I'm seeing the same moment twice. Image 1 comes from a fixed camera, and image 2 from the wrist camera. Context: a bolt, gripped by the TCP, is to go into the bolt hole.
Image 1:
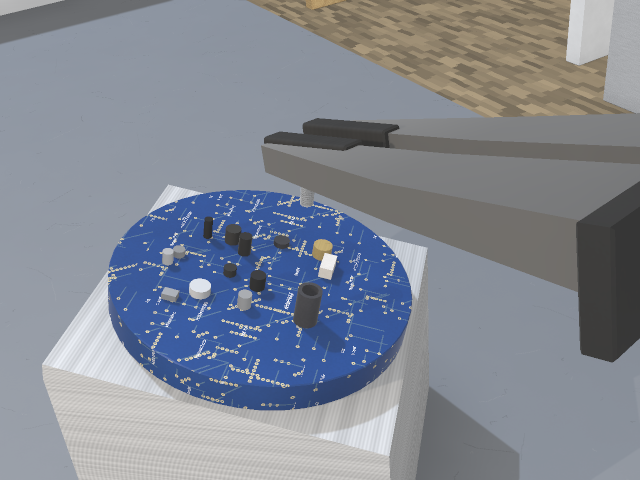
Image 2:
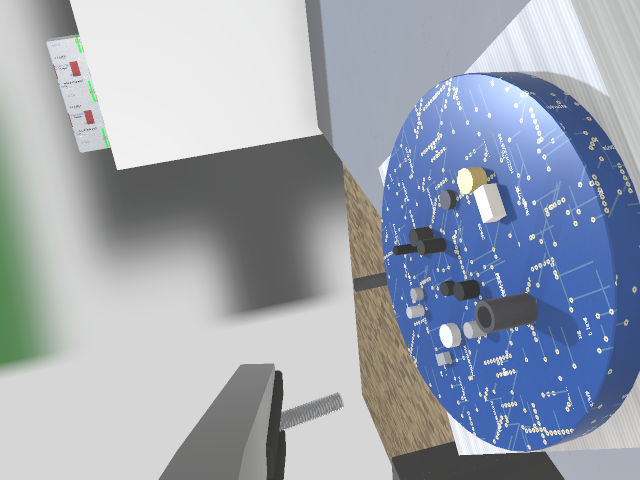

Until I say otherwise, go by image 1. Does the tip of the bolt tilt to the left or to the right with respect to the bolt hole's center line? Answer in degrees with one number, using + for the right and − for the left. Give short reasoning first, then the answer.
Tip at (306, 203)
10 mm back along its center line: (308, 175)
If it were straight, that would be at (311, 173)
The difference has a component of 2.8 px to the left
At about 3.62 px/mm, that's 2.8 / 3.62 = 0.8 mm
Its tail end leans asin(0.8 / 10) = 5° that way, so its tip points to the right
So: 5
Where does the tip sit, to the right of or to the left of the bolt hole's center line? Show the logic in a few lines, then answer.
Tip at (306, 203), bolt hole at (310, 290)
Gap along the axis ≈ 40.1 mm
Pushed straight in, it lands at (289, 308)
Its miss has a component of 17.5 px to the left
Scale that way ≈ 3.16 px/mm
Offset = 17.5 / 3.16 = 5.5 mm
So: left
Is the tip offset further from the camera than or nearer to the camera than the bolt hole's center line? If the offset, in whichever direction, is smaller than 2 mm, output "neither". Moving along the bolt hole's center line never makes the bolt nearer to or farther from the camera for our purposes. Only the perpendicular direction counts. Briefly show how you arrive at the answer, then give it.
Image 1: tip at (306, 203), bolt hole at (310, 290)
Image 2: tip at (340, 400), bolt hole at (484, 317)
Let g be the gap along the axis, d the offset away from image 1's camera, and s the offset to the right in image 1
s ≈ -5.6 mm
In image 1 it looks 24.1 mm out along the axis: 0.77 g + 0.64 d + 0.01 s = 24.1
In image 2 it looks 11.7 mm across the axis (down is positive): -0.97 d - 0.22 s = 11.7
Solving: g = 40.3 mm, d = -10.8 mm
So: nearer
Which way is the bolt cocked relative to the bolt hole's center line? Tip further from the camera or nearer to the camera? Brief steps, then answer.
Tip at (306, 203)
10 mm back along its center line: (308, 175)
If it were straight, that would be at (311, 173)
The difference has a component of 1.8 px nearer to the camera
At about 1.91 px/mm, that's 1.8 / 1.91 = 0.9 mm
Its tail end leans asin(0.9 / 10) = 5° that way, so its tip points further from the camera
So: further
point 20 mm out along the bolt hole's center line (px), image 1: (319, 240)
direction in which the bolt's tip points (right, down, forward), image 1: [-0.06, 0.75, 0.65]
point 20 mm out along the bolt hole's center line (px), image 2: (413, 331)
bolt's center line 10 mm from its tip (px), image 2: (299, 415)
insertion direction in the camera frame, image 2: [0.93, -0.12, 0.36]
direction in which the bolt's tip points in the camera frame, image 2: [0.92, -0.24, 0.33]
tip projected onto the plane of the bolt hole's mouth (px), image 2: (488, 365)
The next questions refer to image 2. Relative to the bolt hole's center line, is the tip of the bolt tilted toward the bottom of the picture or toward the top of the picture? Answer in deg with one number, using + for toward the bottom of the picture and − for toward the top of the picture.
-6
